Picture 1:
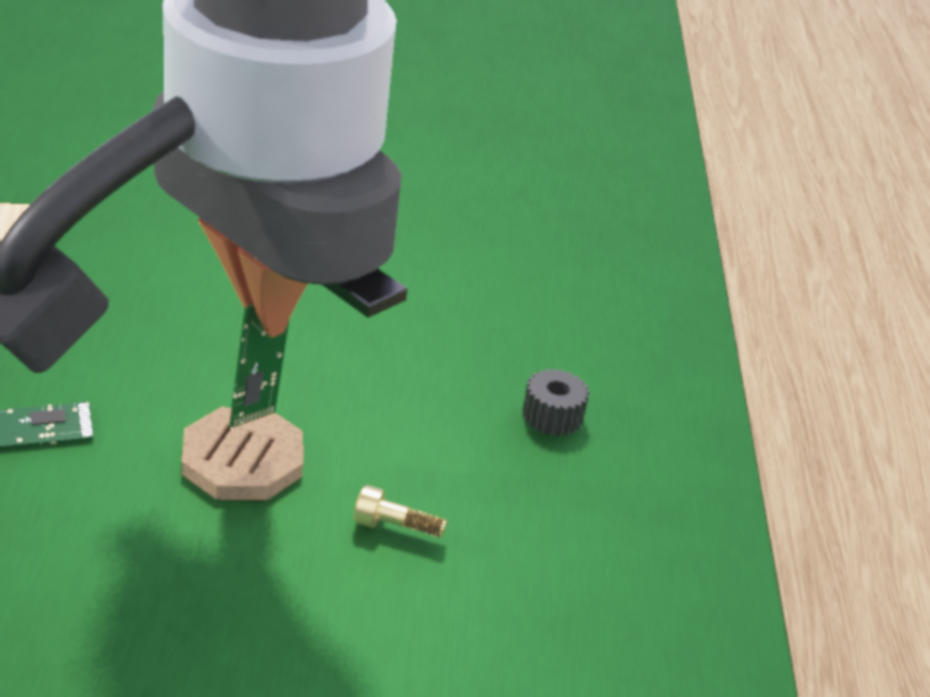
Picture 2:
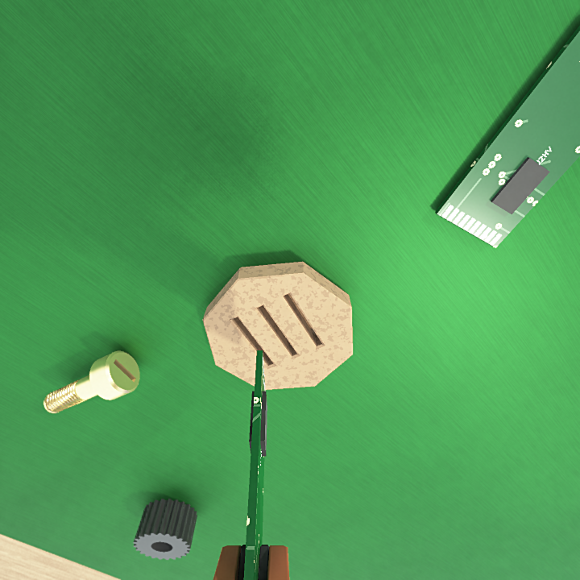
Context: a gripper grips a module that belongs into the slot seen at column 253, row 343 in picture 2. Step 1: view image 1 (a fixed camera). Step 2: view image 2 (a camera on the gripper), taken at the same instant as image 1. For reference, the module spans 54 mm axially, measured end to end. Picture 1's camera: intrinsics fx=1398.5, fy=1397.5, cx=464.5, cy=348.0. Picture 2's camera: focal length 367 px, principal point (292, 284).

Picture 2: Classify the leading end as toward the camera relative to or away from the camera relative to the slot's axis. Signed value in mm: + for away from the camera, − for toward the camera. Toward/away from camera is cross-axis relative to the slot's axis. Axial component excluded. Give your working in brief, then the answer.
Picture 2: leading end at (261, 375), slot at (253, 343)
Picture 1: leading end at (252, 420), slot at (261, 454)
Let g be the gap along the axis, d the offset away from picture 2's camera, and s the offset to the right in picture 2
s ≈ 3.7 mm
In picture 2 it looks 8.5 mm out along the axis: 0.66 g + 0.75 d - 0.02 s = 8.5
In picture 1 it looks -4.4 mm across the axis (right is positive): 0.84 d - 0.54 s = -4.4
Solving: g = 16.2 mm, d = -2.9 mm
Final answer: -2.9
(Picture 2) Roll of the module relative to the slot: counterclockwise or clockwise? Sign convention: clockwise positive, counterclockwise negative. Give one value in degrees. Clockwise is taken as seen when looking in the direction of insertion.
28
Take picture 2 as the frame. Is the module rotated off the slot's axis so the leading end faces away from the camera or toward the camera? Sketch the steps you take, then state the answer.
Leading end at (261, 375)
30 mm back along its center line: (257, 484)
If it were straight, that would be at (252, 475)
The difference has a component of 10.2 px away from the camera
At about 2.58 px/mm, that's 10.2 / 2.58 = 4.0 mm
Its back end leans asin(4.0 / 30) = 8° that way, so its leading end points toward the camera
Final answer: Toward
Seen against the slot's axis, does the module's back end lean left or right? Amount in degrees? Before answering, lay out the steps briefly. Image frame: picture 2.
Leading end at (261, 375)
30 mm back along its center line: (257, 484)
If it were straight, that would be at (252, 475)
The difference has a component of 6.7 px right
At about 4.5 px/mm, that's 6.7 / 4.5 = 1.5 mm
Its back end leans asin(1.5 / 30) = 3° that way, so its leading end points left
Final answer: Right, 3°
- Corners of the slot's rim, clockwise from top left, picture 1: (270, 436), (275, 438), (253, 473), (247, 471)
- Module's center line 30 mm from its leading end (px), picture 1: (261, 355)
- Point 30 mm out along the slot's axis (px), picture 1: (264, 396)
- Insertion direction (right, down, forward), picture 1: [-0.12, 0.79, 0.60]
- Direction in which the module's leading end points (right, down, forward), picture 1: [-0.19, 0.85, 0.49]
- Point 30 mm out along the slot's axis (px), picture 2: (242, 420)
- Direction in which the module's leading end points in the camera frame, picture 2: [-0.03, -0.64, 0.77]
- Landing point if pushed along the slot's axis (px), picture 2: (265, 338)
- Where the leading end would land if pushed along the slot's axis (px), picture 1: (250, 451)
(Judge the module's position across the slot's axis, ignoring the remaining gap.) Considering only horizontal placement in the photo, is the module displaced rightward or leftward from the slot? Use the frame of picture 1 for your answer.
It's displaced leftward.
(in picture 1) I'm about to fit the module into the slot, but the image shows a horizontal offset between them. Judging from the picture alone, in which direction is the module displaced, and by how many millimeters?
Left, 4.4 mm.
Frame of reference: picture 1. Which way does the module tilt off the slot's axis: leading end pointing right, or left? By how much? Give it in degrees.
Left, 5°
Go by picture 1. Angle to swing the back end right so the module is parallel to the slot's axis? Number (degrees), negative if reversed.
-5
